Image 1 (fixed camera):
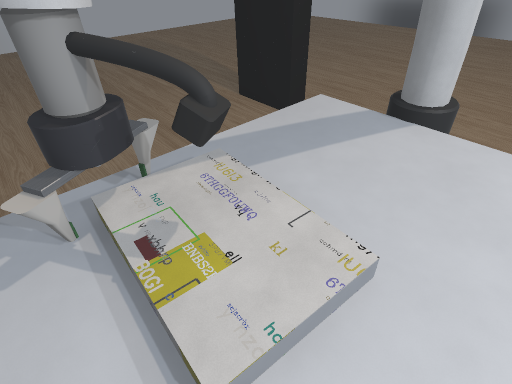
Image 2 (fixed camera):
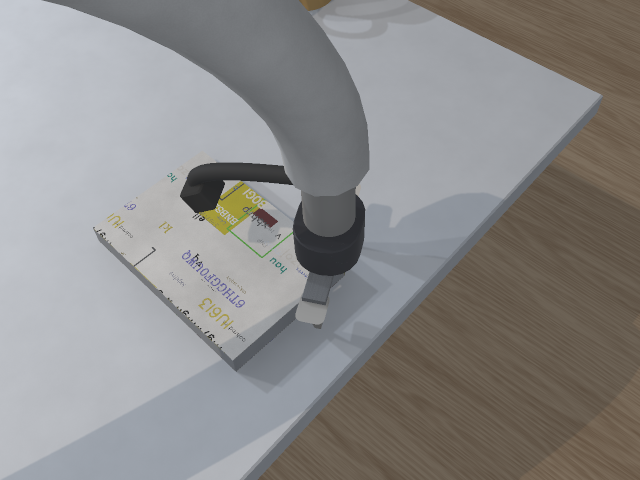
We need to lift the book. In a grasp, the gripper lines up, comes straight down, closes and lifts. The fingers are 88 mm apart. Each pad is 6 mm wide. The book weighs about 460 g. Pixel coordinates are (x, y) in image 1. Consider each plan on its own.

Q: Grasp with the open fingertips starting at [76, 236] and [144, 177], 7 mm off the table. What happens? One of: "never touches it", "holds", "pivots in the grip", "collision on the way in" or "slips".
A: slips

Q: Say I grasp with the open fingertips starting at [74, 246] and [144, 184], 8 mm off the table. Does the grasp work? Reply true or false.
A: false
